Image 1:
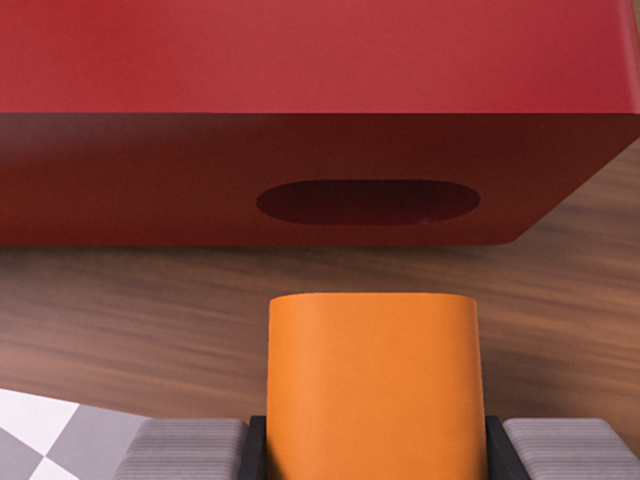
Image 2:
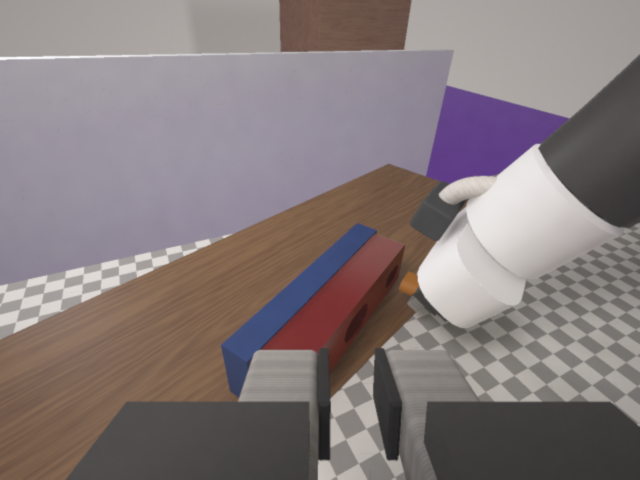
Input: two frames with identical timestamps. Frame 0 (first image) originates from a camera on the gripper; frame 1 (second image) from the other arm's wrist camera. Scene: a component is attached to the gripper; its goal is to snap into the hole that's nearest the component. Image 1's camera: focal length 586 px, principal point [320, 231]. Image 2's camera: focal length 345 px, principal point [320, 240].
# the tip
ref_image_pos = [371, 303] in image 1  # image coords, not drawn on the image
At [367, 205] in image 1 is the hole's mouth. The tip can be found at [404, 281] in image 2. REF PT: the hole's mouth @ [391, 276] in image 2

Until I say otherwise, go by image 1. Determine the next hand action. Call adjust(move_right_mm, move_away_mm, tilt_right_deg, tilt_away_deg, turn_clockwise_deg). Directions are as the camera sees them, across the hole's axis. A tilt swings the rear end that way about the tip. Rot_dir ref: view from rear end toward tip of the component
adjust(-0.3, -0.2, 0, 0, 0)
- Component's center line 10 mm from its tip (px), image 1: [373, 394]
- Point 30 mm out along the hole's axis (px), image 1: [373, 475]
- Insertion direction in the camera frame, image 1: [0.00, -0.96, 0.28]
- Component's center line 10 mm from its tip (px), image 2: [414, 285]
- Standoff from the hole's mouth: 11.8 mm
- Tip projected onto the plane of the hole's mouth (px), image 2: [391, 276]
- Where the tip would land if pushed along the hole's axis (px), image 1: [369, 205]

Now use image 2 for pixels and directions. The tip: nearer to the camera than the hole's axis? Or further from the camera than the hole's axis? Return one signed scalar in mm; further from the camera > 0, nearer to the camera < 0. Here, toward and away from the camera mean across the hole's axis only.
0.3
